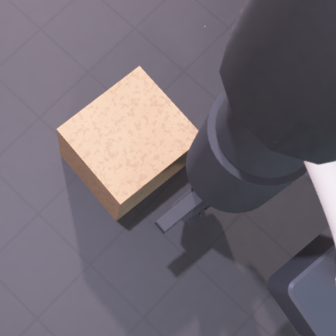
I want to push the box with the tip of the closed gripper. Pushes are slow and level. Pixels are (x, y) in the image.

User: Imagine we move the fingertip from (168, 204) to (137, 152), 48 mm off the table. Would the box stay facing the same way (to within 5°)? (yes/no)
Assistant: yes
